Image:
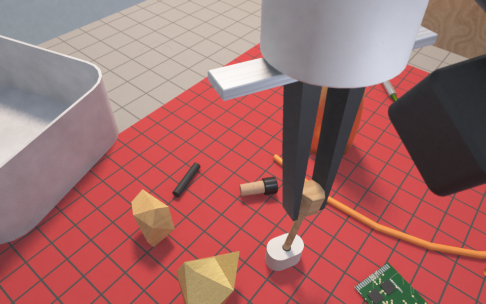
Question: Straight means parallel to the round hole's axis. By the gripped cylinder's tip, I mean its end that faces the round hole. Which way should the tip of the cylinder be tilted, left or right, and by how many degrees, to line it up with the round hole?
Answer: Right, 7 degrees
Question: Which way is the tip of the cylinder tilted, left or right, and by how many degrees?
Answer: Left, 7 degrees
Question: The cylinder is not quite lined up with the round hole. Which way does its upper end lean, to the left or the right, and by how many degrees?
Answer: To the right, 7°
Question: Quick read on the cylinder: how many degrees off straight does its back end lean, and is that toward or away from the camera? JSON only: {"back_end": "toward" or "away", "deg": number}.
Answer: {"back_end": "away", "deg": 6}
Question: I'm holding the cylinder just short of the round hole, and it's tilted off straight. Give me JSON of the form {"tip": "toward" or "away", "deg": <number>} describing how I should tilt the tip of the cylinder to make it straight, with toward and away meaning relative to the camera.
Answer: {"tip": "away", "deg": 6}
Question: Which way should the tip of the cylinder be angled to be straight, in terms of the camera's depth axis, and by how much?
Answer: Away from the camera, 6°
